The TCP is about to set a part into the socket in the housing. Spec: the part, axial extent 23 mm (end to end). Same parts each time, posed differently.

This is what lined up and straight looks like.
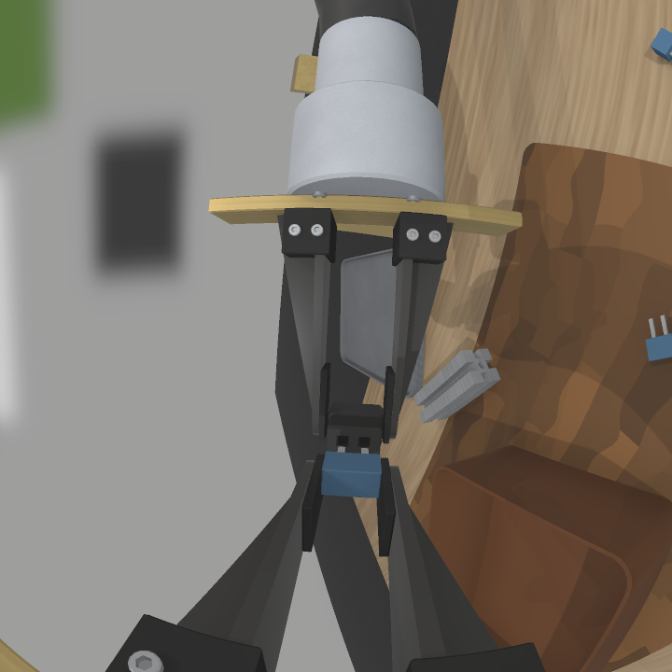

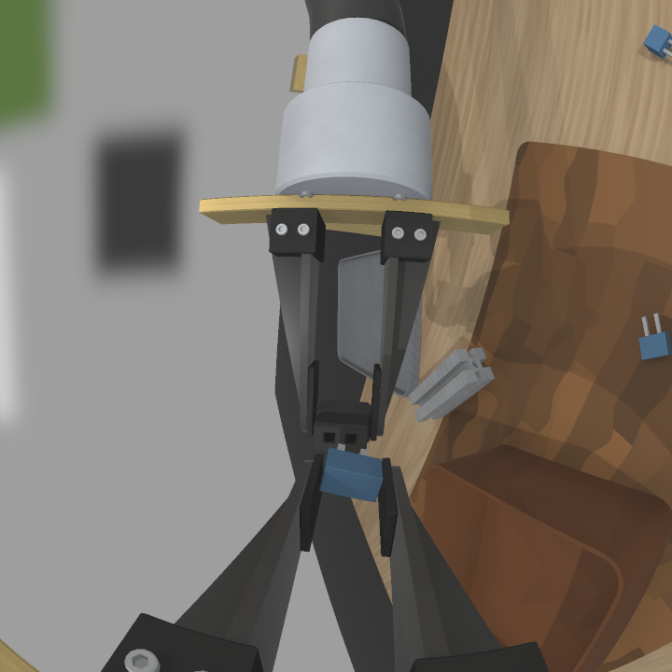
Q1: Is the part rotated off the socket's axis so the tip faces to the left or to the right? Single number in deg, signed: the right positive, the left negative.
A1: -1
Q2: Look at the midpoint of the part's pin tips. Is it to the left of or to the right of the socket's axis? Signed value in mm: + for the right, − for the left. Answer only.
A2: 4.7
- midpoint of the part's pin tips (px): (352,449)
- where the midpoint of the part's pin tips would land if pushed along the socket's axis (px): (353,439)

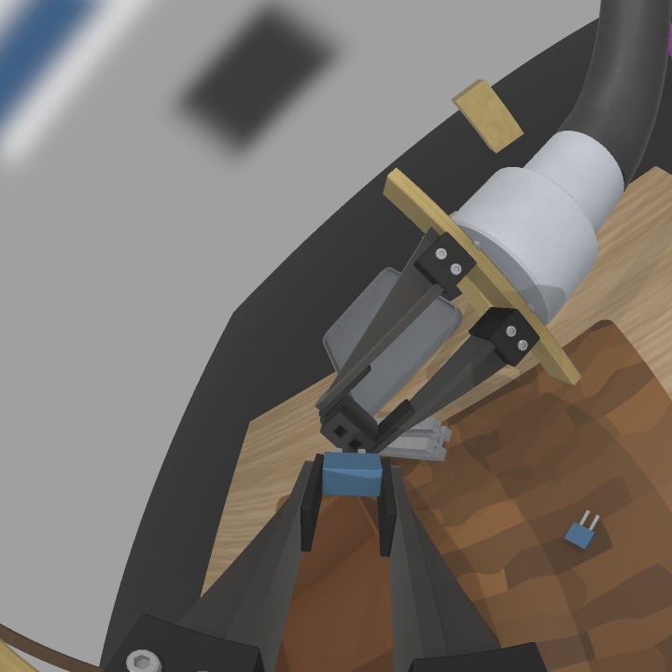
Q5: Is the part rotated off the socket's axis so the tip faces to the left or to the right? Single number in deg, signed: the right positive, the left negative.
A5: -3
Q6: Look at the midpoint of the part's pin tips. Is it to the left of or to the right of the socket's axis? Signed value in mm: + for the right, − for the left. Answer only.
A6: 1.2
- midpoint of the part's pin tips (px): (349,451)
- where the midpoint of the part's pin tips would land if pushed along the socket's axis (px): (351,434)

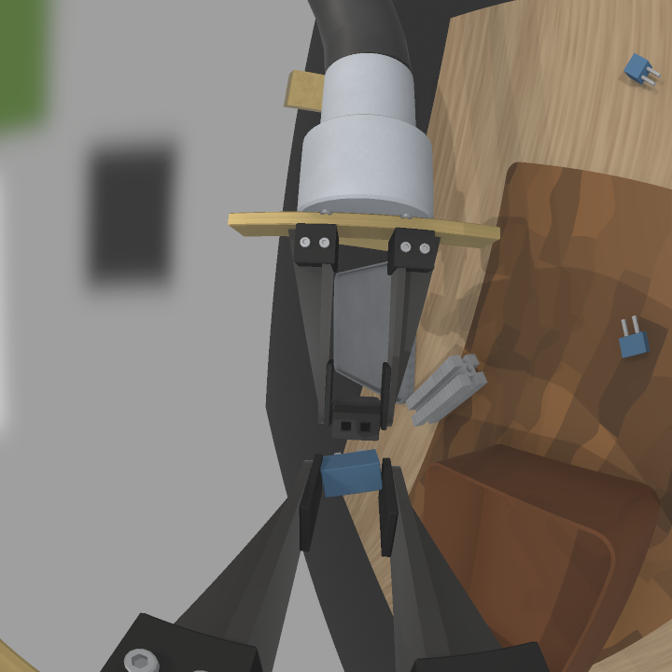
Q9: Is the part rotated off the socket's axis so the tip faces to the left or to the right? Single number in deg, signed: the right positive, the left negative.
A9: -3
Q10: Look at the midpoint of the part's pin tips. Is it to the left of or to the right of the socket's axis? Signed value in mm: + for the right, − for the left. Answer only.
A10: -2.5
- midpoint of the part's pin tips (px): (349,454)
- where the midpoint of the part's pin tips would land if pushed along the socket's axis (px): (349,430)

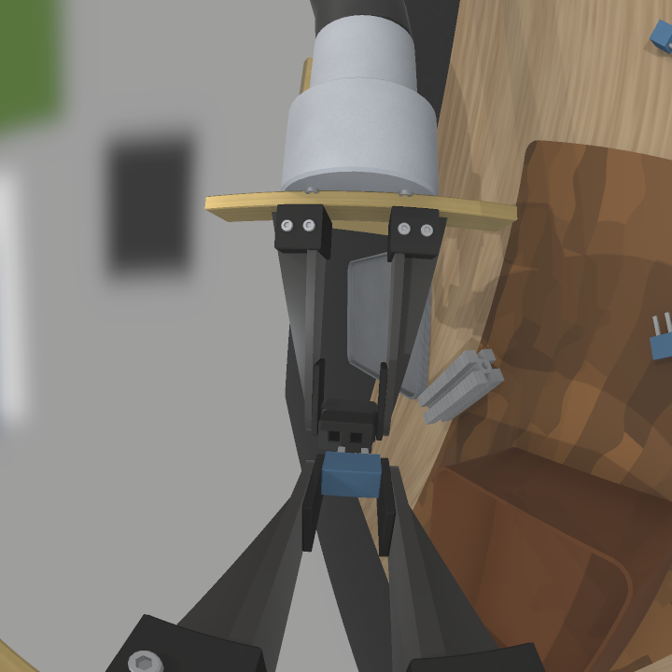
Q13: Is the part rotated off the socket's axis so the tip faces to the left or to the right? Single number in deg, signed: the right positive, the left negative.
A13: -2
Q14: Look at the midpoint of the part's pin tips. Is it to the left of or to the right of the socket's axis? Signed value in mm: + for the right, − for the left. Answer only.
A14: 3.5
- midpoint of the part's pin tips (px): (353,450)
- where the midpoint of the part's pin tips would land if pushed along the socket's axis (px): (354,443)

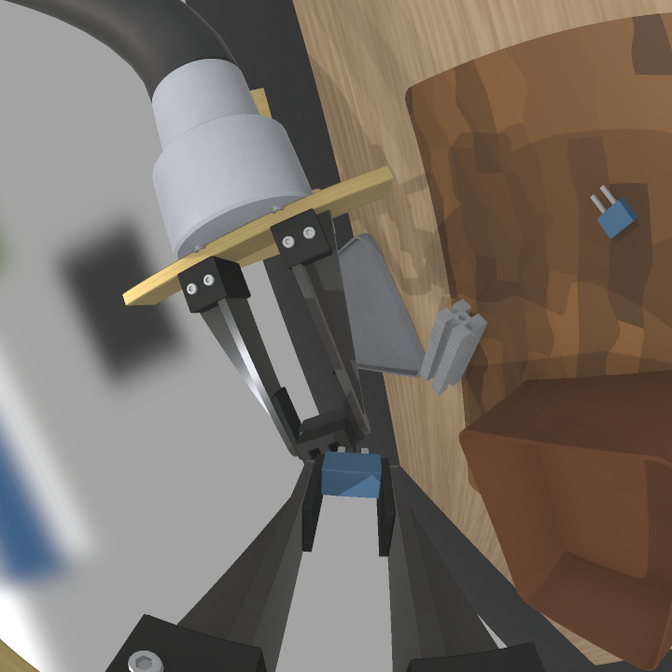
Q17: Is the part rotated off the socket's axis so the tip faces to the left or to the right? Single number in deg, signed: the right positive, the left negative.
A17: 0
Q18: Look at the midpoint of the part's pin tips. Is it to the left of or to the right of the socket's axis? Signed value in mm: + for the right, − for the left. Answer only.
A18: 9.8
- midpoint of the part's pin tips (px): (353,450)
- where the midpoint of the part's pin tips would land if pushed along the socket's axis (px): (353,442)

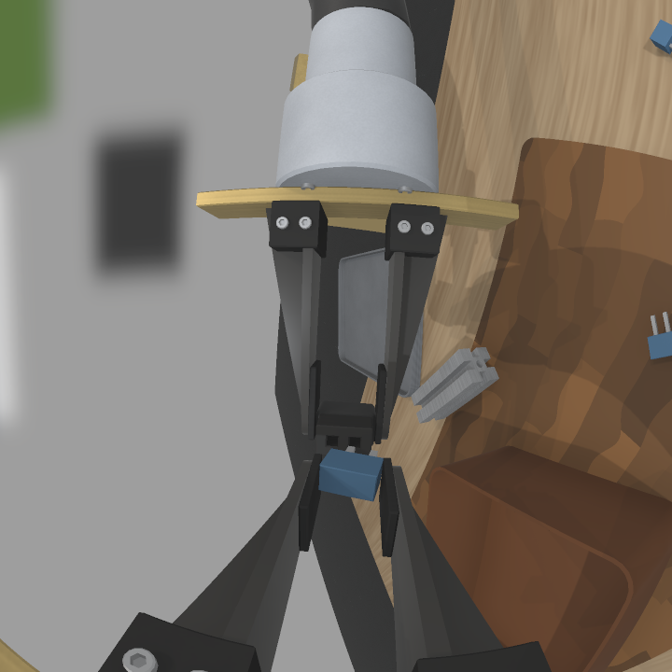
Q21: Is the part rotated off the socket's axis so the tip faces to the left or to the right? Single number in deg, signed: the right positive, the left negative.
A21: 12
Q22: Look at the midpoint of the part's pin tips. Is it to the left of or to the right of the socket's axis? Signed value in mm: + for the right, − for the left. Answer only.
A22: 6.9
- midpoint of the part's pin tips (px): (362,451)
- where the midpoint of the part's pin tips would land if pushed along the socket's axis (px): (362,448)

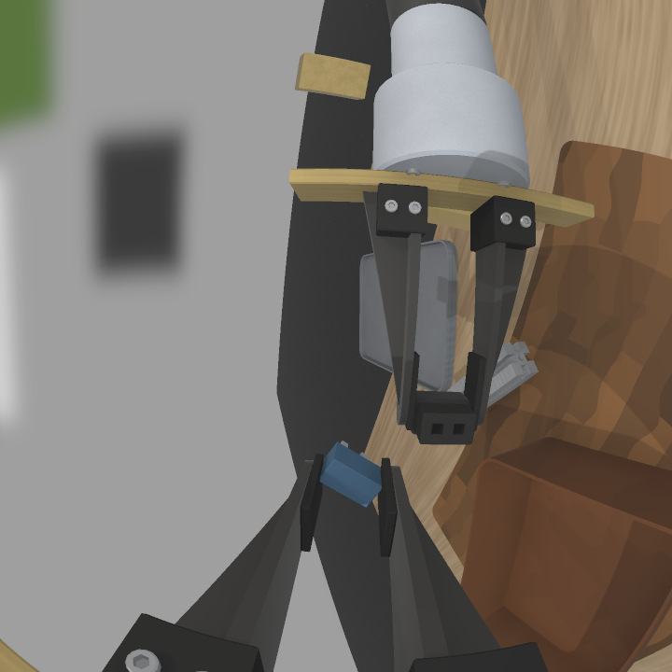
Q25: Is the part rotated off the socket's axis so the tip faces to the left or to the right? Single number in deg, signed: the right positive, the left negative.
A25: 0
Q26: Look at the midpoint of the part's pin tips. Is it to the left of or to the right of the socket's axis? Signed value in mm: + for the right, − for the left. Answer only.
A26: -34.2
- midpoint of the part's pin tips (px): (353,450)
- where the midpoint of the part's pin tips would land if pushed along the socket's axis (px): (353,448)
